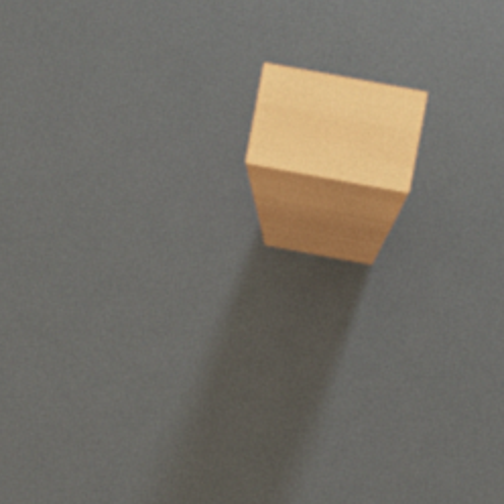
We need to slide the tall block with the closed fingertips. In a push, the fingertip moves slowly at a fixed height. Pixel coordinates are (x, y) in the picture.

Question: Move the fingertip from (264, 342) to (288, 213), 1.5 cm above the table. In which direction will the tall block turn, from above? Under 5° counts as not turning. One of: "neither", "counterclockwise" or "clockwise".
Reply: clockwise

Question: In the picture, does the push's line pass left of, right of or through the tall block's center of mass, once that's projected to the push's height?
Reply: Left of it

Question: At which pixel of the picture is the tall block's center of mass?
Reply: (329, 184)

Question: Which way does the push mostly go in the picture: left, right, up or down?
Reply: up
